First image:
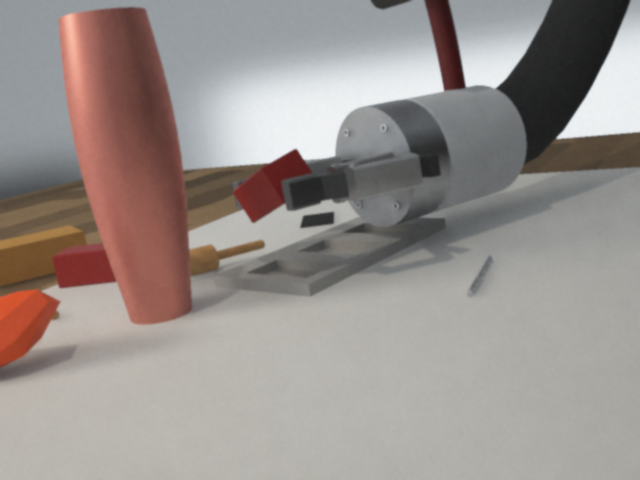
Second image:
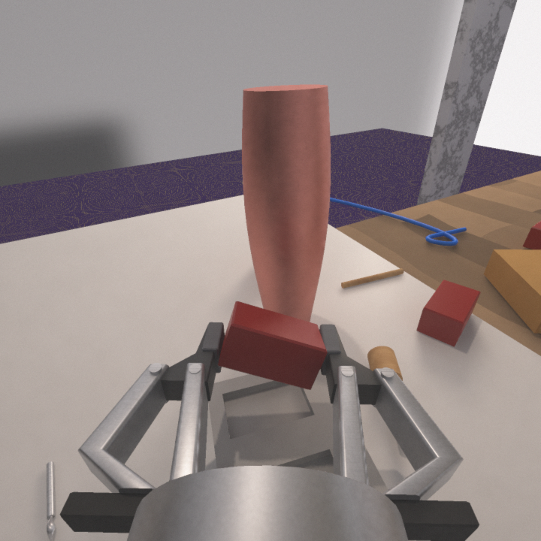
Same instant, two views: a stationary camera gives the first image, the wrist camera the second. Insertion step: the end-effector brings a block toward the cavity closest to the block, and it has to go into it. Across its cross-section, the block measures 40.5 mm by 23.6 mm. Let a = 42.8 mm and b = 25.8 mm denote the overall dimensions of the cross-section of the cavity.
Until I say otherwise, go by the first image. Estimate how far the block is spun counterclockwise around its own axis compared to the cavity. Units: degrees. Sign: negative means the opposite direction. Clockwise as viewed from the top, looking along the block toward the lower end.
-16
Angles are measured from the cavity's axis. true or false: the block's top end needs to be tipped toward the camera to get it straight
true
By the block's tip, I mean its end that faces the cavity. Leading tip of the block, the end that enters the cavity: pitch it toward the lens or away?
Away
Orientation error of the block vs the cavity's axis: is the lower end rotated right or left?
right
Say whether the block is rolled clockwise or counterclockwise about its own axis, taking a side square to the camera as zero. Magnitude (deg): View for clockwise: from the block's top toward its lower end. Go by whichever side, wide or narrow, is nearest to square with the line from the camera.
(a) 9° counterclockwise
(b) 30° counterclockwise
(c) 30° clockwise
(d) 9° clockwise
b
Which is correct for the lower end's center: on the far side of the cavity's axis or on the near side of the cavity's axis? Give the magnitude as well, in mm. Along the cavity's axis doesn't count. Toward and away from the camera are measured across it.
2 mm to the far side
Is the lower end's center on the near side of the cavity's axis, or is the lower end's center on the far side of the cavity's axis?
far side
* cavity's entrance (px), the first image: [291, 268]
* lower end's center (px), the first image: [284, 203]
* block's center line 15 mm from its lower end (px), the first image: [269, 179]
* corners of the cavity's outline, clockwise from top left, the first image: [245, 273], [277, 259], [337, 263], [306, 278]
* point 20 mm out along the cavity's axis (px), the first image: [285, 231]
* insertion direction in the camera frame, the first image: [0.14, 0.97, 0.22]
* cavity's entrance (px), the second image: [266, 404]
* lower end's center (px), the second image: [264, 362]
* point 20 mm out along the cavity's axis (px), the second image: [264, 379]
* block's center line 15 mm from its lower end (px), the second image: [274, 334]
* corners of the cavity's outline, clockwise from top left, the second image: [222, 393], [297, 374], [314, 414], [230, 439]
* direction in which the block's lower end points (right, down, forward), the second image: [-0.31, 0.90, 0.31]
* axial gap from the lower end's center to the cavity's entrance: 34 mm
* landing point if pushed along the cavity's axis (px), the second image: [267, 408]
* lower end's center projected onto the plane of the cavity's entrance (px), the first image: [294, 266]
